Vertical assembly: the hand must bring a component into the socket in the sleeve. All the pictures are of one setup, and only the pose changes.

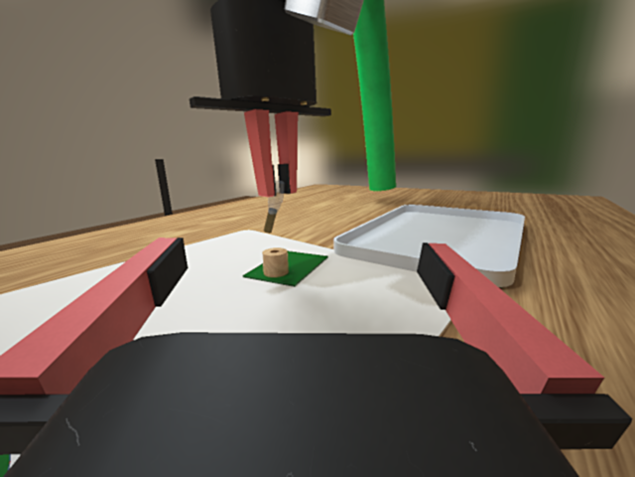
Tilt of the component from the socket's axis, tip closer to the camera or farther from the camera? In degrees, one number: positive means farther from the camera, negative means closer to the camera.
13
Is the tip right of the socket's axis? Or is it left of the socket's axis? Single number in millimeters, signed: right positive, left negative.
-5
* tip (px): [267, 231]

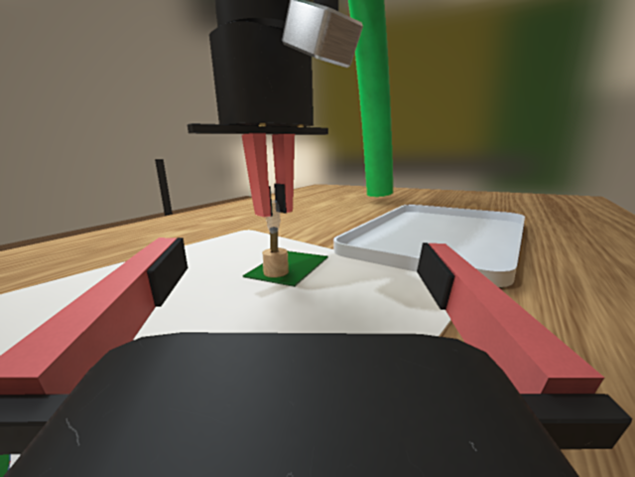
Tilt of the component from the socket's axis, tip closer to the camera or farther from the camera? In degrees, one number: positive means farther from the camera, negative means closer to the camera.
12
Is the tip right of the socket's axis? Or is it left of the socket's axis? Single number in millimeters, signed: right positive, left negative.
0
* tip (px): [274, 249]

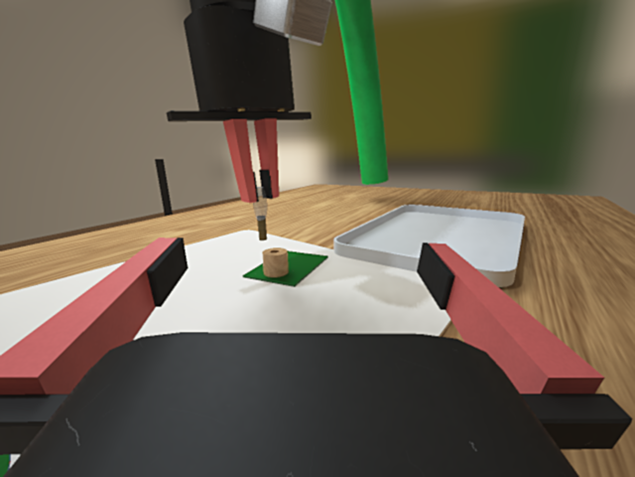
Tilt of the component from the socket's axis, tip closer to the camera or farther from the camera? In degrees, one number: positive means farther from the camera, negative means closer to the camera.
0
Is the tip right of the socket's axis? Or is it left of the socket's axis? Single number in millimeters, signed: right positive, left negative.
-9
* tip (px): [263, 239]

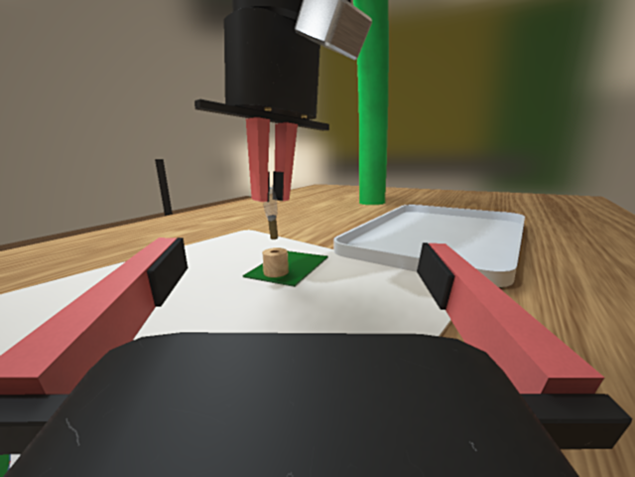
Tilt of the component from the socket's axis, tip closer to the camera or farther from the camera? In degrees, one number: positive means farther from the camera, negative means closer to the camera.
7
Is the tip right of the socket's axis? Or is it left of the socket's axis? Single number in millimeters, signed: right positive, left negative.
0
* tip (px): [274, 238]

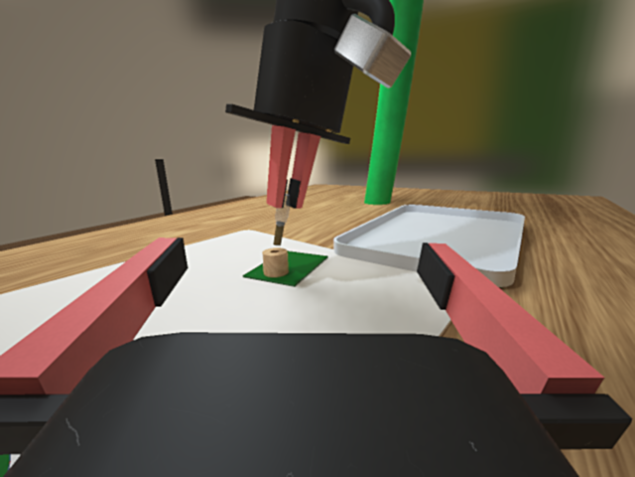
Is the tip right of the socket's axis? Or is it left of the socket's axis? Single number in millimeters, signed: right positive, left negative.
2
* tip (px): [276, 244]

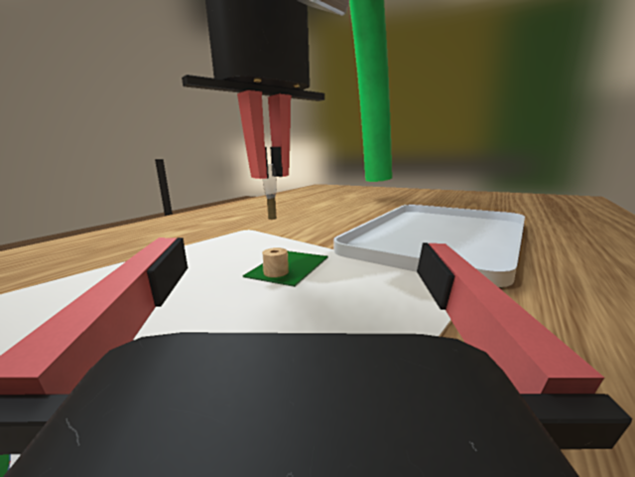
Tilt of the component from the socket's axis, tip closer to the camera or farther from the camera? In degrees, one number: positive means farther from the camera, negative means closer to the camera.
0
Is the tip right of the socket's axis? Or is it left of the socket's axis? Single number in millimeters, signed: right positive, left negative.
0
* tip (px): [272, 218]

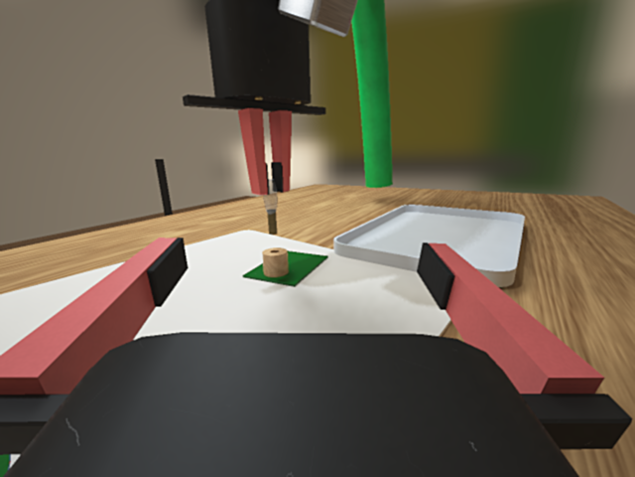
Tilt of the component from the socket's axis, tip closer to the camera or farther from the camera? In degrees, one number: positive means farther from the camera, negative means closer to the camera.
0
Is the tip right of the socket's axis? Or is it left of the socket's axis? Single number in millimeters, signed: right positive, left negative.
0
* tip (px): [273, 233]

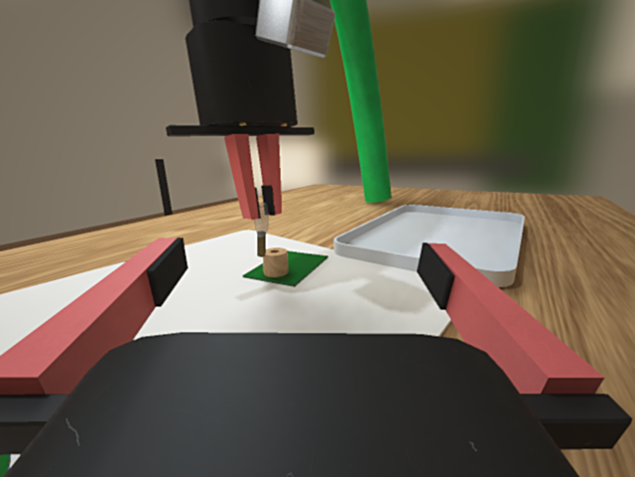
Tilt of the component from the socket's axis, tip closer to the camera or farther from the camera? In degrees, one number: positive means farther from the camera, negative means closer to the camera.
6
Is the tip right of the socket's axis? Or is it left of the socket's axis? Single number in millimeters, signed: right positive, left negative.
-12
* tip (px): [261, 255]
